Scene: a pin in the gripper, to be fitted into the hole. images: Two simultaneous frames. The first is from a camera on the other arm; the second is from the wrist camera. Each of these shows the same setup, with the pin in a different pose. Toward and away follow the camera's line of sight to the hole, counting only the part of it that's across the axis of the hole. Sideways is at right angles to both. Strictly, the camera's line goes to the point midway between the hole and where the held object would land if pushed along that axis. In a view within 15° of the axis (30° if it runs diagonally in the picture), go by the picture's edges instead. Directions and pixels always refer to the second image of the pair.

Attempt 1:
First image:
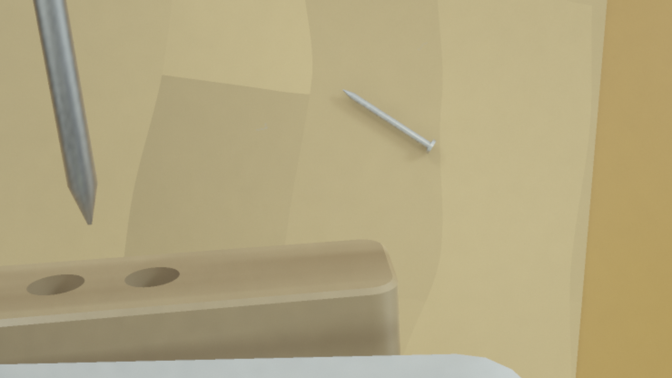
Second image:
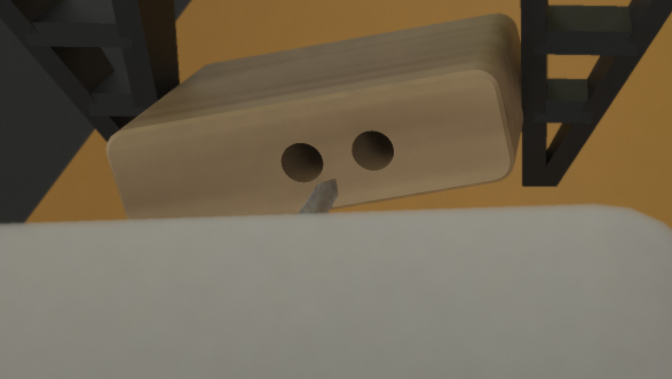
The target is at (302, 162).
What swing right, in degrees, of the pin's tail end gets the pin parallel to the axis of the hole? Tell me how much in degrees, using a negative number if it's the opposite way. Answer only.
0

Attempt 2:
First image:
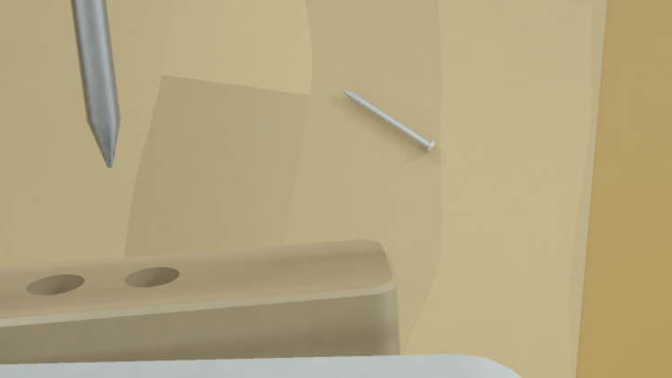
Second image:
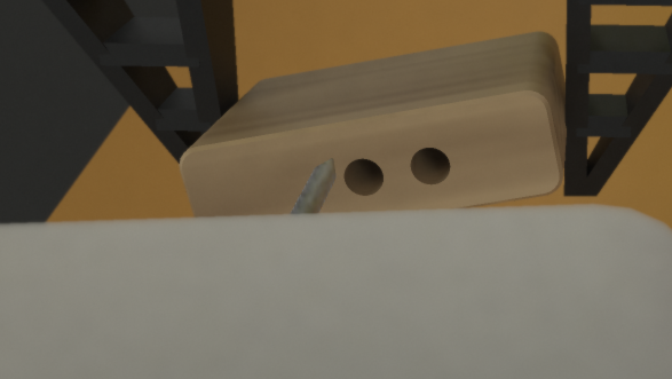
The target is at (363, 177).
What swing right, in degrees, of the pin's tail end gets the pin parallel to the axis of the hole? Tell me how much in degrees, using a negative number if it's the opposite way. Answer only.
-3

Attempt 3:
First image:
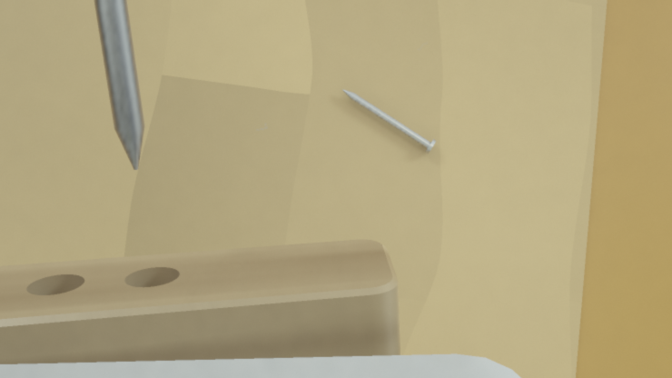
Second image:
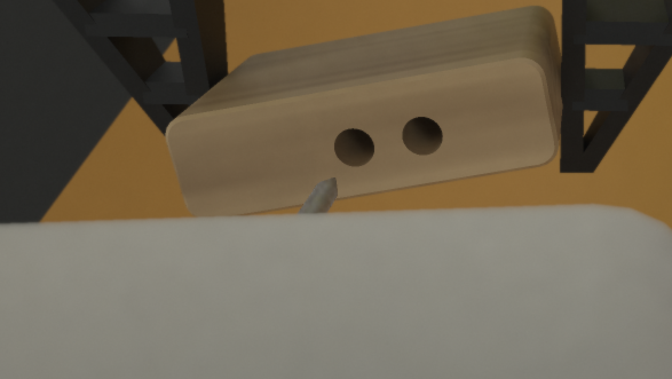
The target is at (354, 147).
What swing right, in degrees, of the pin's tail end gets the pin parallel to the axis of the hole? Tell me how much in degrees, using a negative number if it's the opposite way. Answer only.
0
